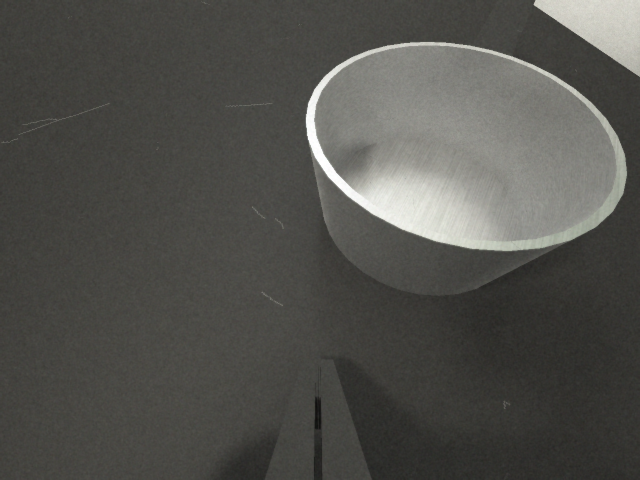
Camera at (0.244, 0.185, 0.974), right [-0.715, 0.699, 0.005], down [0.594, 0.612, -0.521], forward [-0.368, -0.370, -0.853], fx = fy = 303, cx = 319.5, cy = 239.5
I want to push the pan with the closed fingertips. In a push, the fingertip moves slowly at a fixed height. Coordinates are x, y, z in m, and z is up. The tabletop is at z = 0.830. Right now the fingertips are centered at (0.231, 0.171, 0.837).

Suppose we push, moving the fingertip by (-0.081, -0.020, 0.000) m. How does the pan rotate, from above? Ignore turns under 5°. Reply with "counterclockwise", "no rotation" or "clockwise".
no rotation

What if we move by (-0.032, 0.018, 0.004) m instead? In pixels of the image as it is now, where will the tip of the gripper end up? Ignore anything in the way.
(401, 345)
